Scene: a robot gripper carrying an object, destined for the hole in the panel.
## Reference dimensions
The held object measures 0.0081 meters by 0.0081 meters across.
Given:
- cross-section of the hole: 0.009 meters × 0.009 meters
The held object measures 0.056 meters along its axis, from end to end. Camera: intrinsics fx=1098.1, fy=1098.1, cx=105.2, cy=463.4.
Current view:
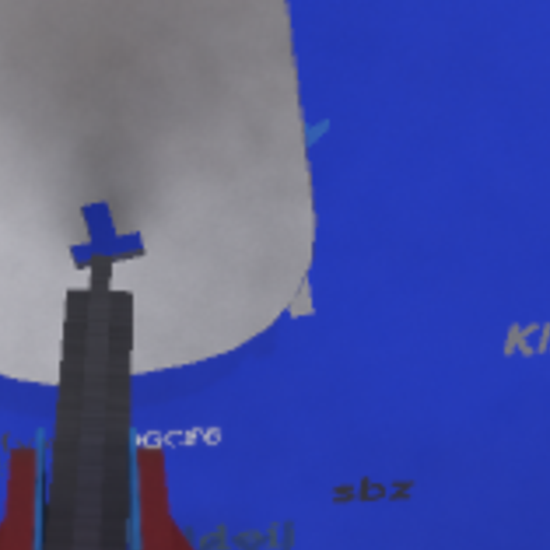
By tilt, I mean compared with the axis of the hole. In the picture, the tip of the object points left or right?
right
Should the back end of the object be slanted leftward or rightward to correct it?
It should be slanted rightward.
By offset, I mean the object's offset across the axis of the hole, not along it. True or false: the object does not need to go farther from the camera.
True
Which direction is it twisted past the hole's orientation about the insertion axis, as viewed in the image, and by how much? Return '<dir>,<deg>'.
clockwise,17
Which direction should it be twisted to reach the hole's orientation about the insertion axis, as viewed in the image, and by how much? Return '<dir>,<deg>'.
counterclockwise,17
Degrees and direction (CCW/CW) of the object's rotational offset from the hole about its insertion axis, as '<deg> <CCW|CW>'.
17 CW
